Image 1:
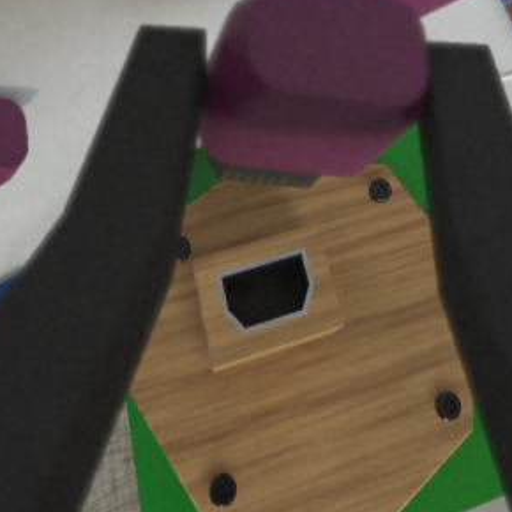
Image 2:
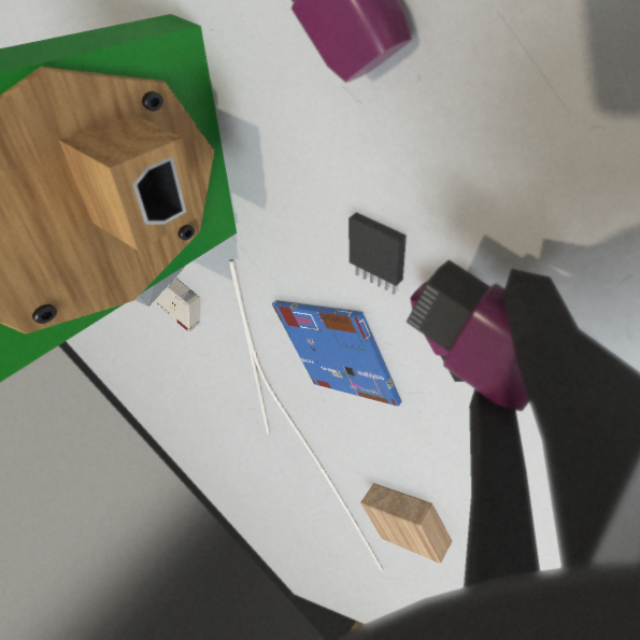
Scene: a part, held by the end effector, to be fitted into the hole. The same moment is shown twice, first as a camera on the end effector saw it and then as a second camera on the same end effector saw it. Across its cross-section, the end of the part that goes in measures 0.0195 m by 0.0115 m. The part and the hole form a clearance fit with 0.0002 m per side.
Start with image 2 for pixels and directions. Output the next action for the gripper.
Swing the part's rear end 6 deg toward the top of the picture and 8 deg to the near side, pivoting on its tip. Twist it 19 deg counterclockwise, as seen from its rear end. Move the part 10.9 mm toward the bottom of the picture and 2.8 mm to the near side. Then slide it straight in.
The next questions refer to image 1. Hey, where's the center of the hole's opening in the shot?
[268, 291]
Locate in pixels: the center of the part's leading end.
[265, 144]
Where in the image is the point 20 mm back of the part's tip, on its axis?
[300, 95]
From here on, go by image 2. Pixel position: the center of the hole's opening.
[160, 194]
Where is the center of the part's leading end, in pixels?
[425, 294]
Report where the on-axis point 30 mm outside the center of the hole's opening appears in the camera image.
[229, 233]
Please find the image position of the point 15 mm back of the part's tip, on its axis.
[471, 325]
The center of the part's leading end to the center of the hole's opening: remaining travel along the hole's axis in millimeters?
91.5 mm
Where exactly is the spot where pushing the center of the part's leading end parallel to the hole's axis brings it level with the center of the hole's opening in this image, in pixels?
[185, 169]
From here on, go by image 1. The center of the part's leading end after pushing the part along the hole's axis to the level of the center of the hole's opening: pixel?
[239, 251]
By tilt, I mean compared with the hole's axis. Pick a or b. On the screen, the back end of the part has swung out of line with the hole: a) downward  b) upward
b
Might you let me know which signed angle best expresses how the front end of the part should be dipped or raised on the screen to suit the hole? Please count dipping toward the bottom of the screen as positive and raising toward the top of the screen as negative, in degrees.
-3°
